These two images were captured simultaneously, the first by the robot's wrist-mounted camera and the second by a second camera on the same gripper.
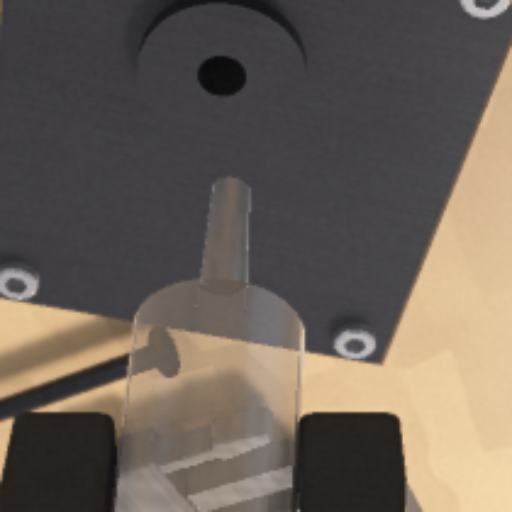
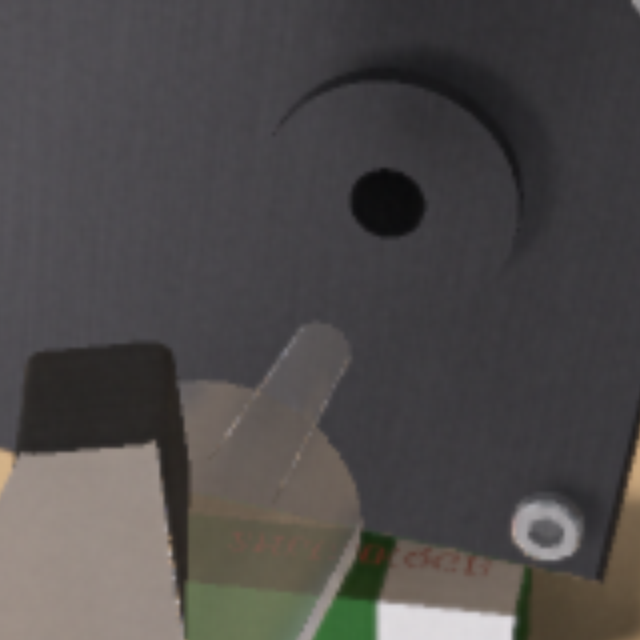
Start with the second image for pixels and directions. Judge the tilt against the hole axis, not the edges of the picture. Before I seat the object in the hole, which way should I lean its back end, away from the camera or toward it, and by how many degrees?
Toward the camera, by 2 degrees.
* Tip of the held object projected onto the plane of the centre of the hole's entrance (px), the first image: (239, 87)
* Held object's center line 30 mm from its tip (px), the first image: (212, 414)
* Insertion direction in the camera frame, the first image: [0.04, -0.77, 0.63]
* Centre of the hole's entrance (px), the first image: (221, 76)
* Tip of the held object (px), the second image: (322, 348)
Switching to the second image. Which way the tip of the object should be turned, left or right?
It should be turned to the left.
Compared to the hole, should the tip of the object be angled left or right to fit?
Left.
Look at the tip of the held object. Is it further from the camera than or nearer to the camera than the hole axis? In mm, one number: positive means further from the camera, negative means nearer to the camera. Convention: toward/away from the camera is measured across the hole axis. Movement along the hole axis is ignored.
2.5
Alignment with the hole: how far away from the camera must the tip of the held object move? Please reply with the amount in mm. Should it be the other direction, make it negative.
-2.5
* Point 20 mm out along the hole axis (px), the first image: (211, 190)
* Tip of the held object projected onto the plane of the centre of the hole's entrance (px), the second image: (368, 227)
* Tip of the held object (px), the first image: (231, 190)
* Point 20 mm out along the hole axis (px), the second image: (337, 337)
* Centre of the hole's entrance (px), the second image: (387, 203)
